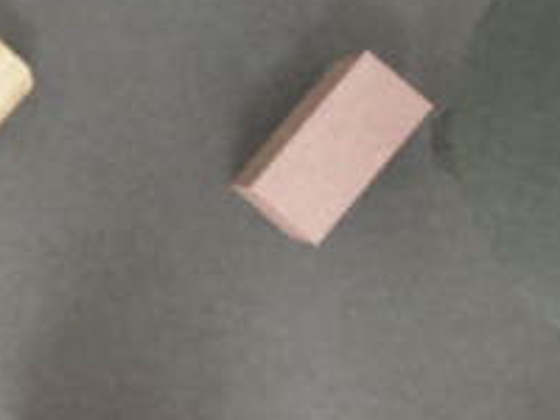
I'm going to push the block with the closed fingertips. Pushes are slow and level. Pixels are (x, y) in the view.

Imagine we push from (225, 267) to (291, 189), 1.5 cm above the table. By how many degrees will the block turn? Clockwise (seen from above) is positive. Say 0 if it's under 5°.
0
